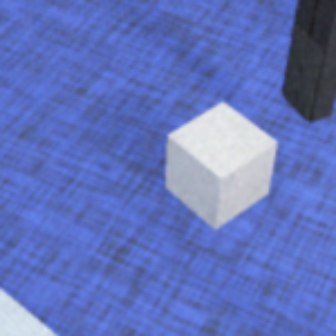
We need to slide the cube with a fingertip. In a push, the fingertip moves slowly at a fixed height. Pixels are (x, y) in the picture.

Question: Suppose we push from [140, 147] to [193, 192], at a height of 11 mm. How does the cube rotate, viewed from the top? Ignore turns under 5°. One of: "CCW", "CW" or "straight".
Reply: CCW
